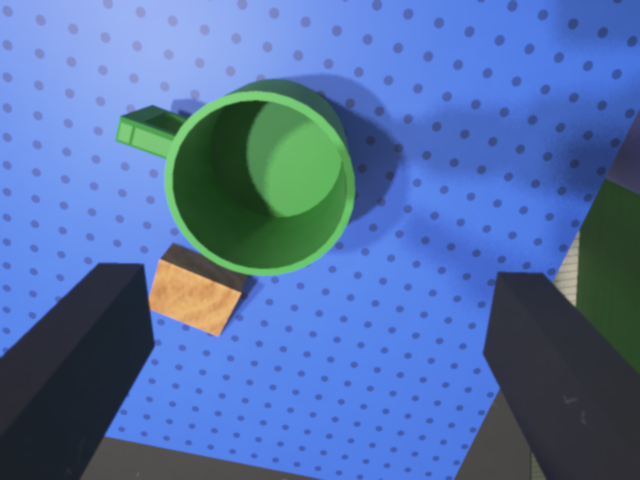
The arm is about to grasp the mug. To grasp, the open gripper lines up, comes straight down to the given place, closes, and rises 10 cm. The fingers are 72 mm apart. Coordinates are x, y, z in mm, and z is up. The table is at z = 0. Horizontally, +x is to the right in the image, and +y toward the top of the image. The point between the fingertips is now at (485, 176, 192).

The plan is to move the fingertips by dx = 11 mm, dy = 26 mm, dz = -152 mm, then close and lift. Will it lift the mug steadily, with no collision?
No

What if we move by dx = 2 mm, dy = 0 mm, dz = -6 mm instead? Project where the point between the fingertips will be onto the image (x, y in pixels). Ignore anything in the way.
(327, 296)

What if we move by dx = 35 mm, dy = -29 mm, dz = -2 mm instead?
(465, 409)
